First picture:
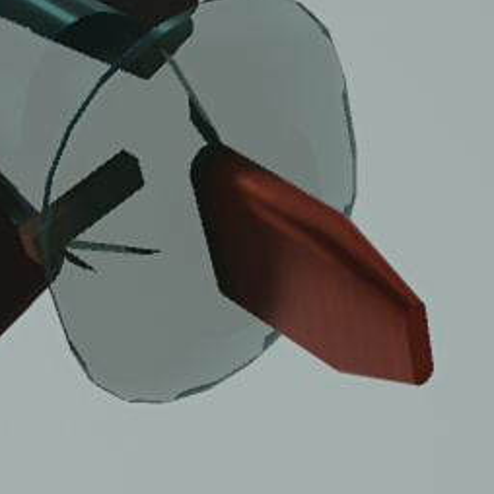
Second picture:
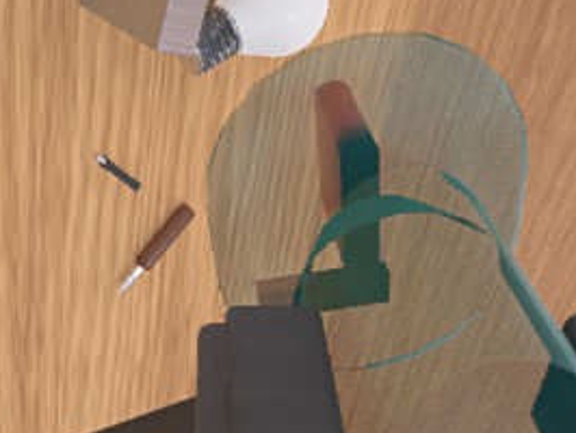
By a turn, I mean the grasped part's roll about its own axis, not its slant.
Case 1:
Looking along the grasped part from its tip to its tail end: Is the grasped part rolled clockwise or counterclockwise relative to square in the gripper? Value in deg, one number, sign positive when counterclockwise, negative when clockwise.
-10.0
